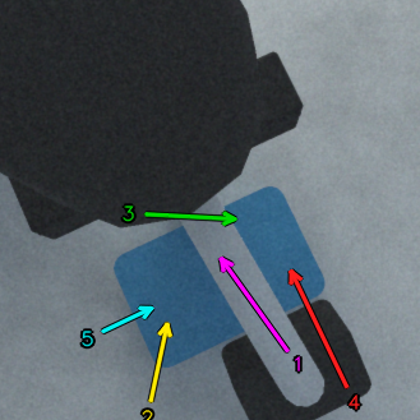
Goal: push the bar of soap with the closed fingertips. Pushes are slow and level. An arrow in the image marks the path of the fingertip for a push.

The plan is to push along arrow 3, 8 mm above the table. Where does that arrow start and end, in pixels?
From (146, 214) to (234, 219)

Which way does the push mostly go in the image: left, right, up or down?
right

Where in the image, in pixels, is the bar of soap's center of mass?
(219, 276)

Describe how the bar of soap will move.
It slides, and turns clockwise by about 15° (seen from above).
